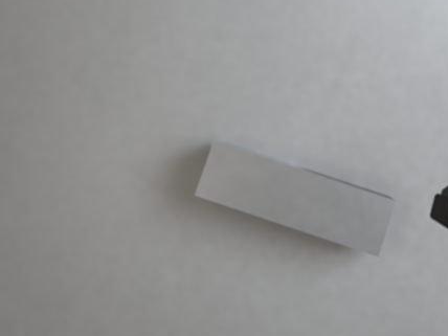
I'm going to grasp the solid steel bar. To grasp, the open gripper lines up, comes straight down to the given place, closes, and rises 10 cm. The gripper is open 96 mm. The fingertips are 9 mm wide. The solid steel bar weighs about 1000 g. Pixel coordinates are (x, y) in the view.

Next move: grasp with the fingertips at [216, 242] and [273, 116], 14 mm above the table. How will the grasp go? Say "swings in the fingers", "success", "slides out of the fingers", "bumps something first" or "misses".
swings in the fingers
